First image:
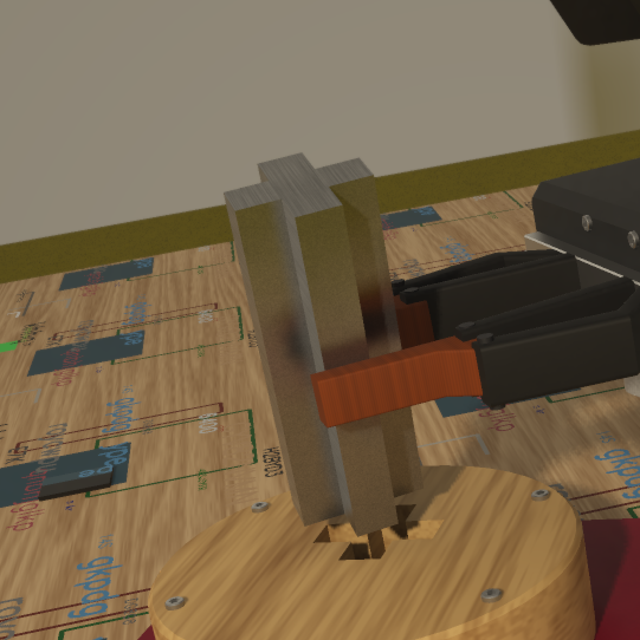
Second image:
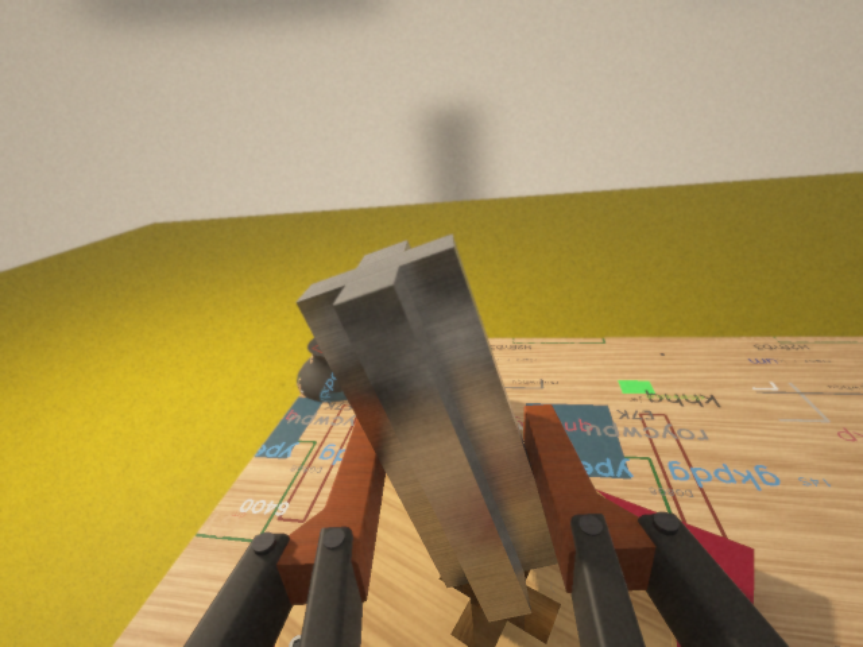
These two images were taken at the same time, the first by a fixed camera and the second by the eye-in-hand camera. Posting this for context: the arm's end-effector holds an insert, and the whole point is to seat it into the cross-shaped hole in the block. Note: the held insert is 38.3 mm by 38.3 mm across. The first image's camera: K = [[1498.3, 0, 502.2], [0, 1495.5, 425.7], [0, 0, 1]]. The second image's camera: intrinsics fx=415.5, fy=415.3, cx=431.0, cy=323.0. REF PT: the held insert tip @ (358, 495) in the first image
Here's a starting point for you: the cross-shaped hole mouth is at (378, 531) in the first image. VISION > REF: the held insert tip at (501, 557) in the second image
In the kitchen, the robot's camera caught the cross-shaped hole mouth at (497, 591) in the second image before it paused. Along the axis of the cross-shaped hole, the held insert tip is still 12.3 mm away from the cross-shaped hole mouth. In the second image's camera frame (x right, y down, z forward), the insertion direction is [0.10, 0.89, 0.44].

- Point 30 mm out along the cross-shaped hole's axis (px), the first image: (361, 441)
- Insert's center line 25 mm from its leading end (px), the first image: (345, 429)
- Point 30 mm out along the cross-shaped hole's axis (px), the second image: (494, 531)
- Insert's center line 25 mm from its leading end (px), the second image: (478, 504)
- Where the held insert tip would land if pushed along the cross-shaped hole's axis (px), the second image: (502, 579)
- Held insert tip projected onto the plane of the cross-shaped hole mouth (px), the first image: (365, 532)
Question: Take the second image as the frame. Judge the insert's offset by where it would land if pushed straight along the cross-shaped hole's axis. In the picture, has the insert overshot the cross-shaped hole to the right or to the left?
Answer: It has overshot to the right.
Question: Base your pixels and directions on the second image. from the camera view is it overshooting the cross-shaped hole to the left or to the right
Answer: to the right
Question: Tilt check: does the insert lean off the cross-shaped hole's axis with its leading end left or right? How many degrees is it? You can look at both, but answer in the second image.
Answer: 14° right
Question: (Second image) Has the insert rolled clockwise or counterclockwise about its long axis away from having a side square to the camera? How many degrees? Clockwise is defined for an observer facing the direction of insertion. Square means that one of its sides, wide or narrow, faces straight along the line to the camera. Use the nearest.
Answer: 14° clockwise
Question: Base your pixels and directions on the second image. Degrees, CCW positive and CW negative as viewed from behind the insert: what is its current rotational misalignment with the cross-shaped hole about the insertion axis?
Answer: 34°
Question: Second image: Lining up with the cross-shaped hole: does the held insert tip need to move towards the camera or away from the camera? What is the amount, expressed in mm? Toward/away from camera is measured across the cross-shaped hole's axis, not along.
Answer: 3.8 mm towards
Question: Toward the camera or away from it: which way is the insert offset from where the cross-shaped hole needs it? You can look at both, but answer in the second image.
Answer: Away
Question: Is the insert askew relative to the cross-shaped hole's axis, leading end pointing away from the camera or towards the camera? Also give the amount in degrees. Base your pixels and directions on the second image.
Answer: 1° towards
